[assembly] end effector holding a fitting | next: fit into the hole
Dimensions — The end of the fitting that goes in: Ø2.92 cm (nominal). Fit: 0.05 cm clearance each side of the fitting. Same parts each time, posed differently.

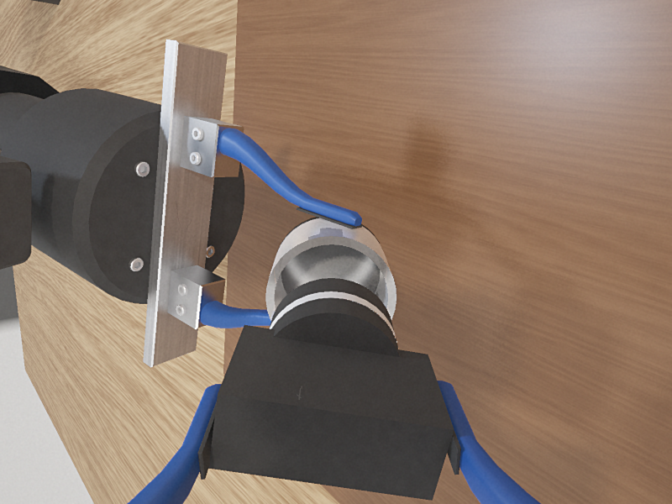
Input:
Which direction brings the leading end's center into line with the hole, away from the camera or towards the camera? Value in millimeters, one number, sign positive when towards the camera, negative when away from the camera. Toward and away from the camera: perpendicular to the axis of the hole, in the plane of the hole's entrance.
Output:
2.5
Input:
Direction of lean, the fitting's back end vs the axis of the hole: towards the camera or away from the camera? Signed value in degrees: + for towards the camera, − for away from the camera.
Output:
-1.2
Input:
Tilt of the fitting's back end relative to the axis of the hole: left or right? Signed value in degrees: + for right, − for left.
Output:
-1.1

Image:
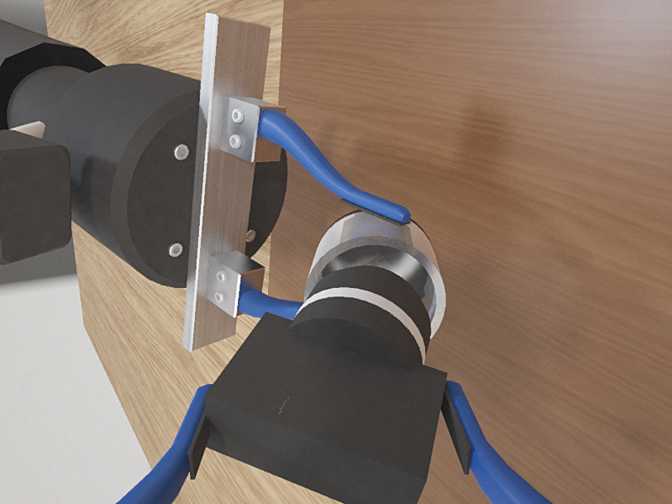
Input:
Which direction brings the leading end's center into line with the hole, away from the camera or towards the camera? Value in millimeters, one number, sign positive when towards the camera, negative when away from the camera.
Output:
-0.3
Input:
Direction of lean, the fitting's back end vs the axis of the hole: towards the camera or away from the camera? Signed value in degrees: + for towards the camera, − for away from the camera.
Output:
-9.9
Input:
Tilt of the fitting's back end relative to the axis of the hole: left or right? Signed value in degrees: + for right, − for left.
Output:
-14.3

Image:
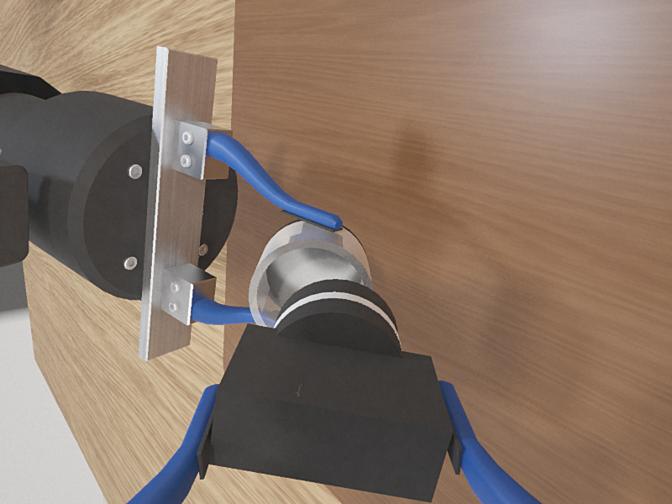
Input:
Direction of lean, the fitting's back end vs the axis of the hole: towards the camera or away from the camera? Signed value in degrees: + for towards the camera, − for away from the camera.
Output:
0.5
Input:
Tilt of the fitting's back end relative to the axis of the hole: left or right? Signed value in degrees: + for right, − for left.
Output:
-2.2

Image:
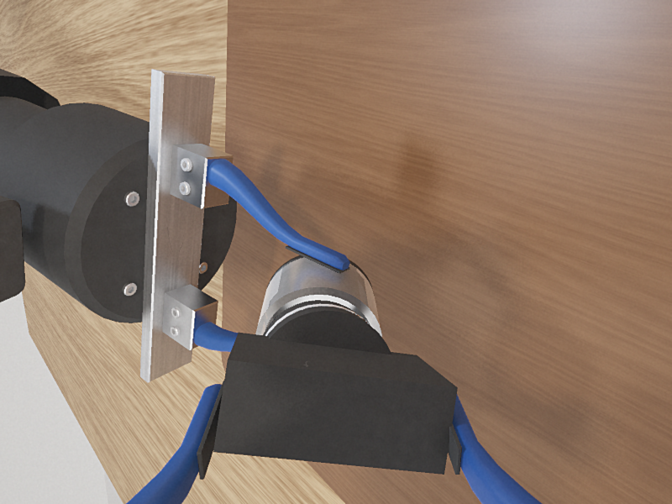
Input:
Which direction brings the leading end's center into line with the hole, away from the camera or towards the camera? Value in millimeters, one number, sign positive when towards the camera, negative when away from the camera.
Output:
-3.8
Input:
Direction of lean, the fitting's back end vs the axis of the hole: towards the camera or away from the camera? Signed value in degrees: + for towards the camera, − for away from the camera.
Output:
21.3
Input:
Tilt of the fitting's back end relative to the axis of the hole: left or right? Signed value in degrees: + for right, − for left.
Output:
5.3

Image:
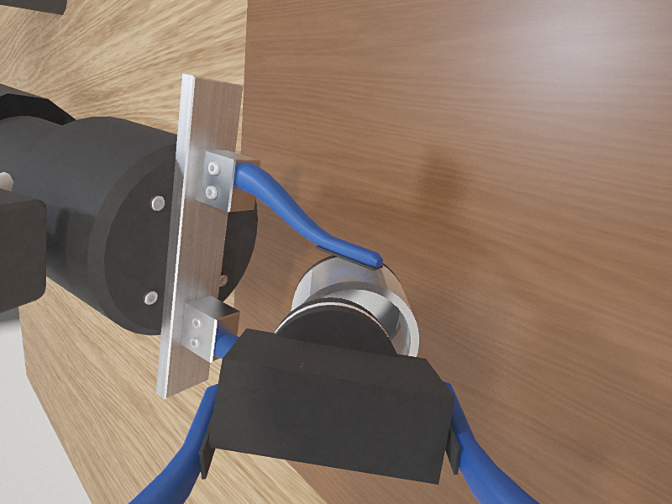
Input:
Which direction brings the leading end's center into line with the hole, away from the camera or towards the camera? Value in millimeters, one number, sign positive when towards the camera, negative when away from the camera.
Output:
-1.0
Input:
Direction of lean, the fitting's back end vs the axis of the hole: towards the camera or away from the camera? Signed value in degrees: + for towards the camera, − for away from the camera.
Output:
14.2
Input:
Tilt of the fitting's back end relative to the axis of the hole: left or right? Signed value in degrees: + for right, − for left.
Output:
0.8

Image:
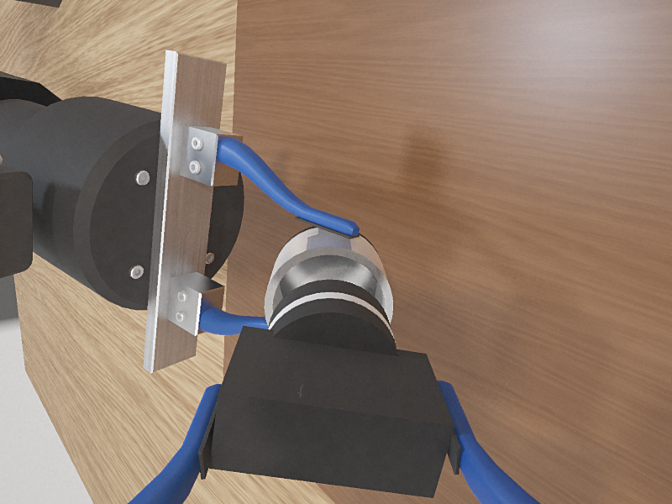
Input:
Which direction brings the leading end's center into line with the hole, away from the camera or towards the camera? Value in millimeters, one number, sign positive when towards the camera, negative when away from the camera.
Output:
0.0
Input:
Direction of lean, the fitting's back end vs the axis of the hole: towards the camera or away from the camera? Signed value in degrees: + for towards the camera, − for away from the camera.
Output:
0.0
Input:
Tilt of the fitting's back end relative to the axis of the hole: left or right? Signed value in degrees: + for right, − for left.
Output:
0.0

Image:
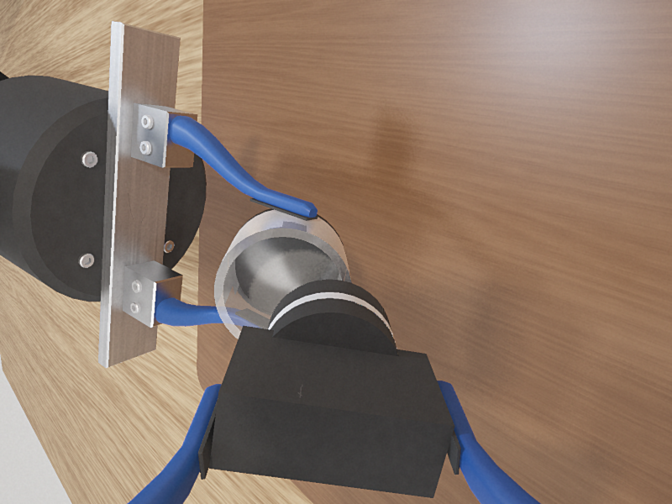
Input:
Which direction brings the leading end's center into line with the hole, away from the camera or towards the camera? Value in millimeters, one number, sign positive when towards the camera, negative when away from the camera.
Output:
6.3
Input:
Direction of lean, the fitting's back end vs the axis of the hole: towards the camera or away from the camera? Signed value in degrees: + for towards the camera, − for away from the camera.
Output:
0.5
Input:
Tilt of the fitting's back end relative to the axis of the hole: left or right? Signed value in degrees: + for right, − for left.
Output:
-1.7
